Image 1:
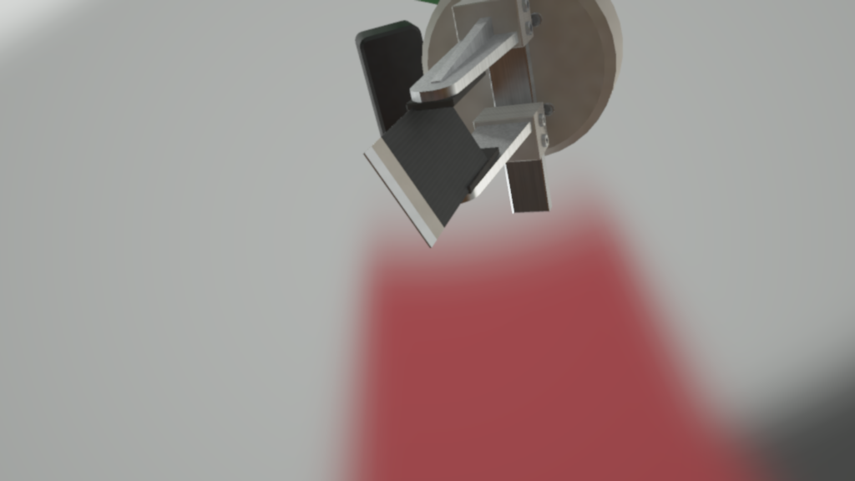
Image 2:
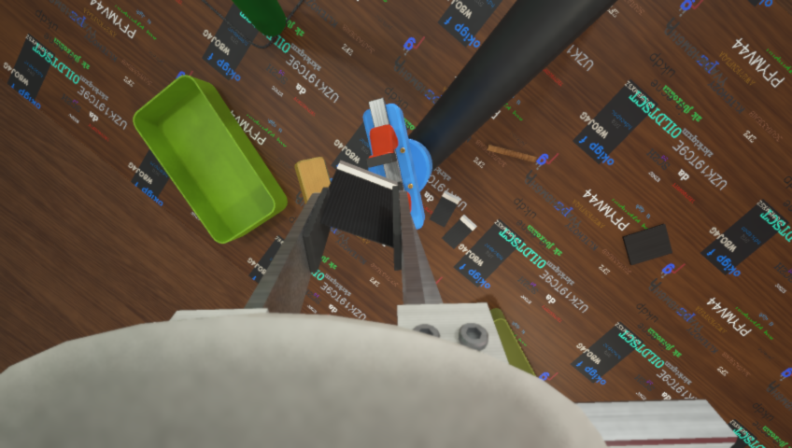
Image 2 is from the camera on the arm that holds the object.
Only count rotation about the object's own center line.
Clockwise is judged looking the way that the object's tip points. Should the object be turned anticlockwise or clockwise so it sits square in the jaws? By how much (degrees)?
Anticlockwise, 23°
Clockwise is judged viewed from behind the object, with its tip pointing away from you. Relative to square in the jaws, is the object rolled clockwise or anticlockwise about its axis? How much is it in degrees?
Clockwise, 23°
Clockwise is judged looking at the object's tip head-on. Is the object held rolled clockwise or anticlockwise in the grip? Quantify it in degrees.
Anticlockwise, 23°
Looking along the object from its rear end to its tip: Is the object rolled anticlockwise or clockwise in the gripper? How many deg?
Clockwise, 23°
